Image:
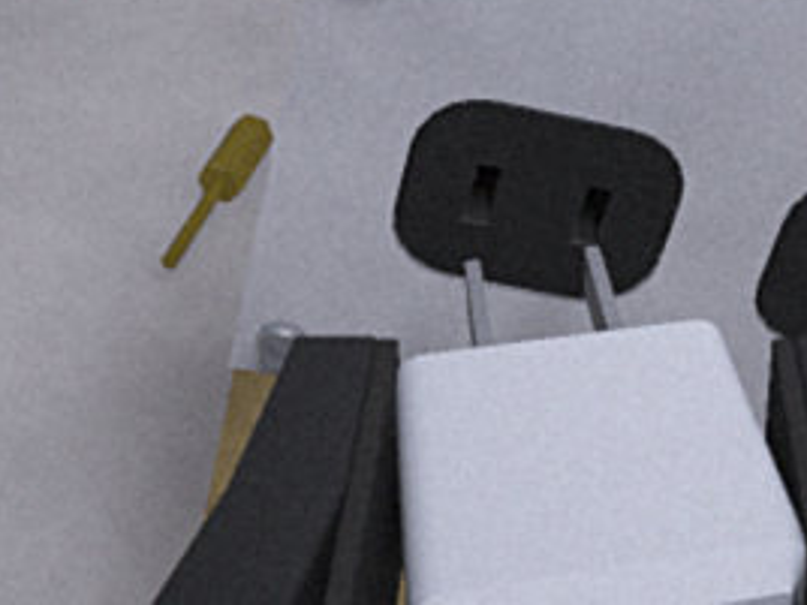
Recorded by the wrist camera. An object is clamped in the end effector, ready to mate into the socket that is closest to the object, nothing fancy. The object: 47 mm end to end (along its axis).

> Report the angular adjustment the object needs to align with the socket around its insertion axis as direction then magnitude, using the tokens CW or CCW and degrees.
CW 15
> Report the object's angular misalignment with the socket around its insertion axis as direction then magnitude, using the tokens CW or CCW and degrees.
CCW 15
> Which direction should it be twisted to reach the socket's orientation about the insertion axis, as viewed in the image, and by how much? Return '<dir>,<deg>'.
clockwise,15
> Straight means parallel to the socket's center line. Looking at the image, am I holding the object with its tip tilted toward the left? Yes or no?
Yes
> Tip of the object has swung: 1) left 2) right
1
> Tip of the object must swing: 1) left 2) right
2
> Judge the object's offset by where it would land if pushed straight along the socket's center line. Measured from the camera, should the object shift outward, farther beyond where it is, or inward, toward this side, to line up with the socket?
Inward
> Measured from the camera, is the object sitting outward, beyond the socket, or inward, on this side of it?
Outward
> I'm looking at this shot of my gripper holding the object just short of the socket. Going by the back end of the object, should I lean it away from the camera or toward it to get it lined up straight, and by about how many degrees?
Away from the camera, 4°
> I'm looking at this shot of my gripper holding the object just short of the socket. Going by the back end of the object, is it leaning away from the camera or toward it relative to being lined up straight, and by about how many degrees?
Toward the camera, 4°
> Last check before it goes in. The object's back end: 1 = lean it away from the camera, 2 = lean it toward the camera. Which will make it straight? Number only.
1
